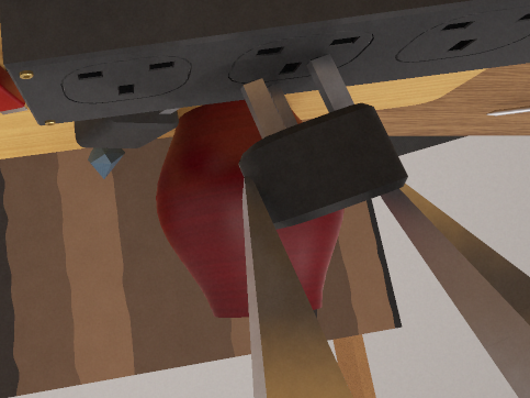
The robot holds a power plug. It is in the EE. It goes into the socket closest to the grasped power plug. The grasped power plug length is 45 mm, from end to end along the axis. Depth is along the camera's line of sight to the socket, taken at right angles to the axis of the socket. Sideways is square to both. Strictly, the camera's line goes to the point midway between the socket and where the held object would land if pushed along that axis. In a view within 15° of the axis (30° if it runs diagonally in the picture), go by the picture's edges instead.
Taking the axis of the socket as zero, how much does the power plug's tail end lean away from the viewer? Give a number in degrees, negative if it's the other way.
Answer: +6
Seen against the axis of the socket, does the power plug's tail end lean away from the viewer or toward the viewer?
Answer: away
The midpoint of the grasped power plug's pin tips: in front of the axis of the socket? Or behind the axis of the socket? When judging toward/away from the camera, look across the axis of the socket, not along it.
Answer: behind
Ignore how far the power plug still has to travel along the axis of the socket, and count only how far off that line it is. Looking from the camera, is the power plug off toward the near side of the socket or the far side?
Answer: Far side
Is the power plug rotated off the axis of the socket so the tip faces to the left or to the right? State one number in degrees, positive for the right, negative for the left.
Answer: -12
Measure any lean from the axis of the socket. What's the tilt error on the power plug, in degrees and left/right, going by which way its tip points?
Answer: 12° left
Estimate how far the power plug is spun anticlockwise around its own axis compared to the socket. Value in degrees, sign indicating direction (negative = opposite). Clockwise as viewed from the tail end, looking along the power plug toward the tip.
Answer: 0
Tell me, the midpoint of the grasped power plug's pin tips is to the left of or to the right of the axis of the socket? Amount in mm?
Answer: left, 7.6 mm
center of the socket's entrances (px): (297, 59)
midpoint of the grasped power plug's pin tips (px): (275, 80)
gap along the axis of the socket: 3.8 mm
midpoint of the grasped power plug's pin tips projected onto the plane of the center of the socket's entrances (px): (273, 69)
